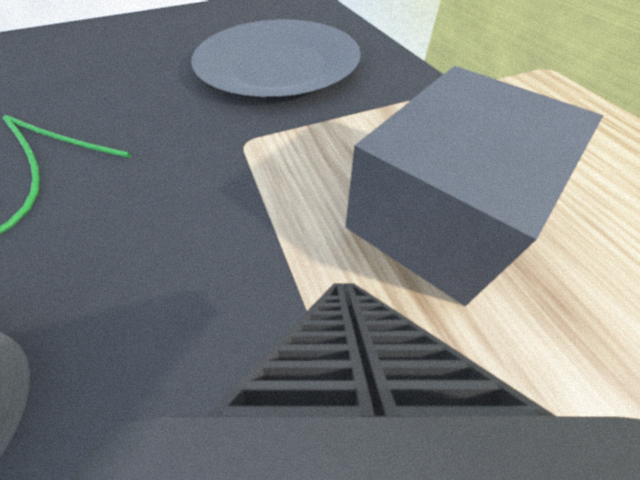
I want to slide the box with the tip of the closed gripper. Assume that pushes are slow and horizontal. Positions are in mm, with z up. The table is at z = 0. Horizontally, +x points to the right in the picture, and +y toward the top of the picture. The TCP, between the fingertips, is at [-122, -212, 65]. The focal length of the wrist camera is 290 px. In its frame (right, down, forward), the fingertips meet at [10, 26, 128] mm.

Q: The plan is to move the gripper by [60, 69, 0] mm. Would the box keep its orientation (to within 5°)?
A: Yes.

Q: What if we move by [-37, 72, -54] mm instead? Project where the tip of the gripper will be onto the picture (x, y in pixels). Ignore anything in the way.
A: [283, 236]

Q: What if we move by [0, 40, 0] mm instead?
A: [340, 227]

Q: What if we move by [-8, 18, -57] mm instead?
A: [323, 308]
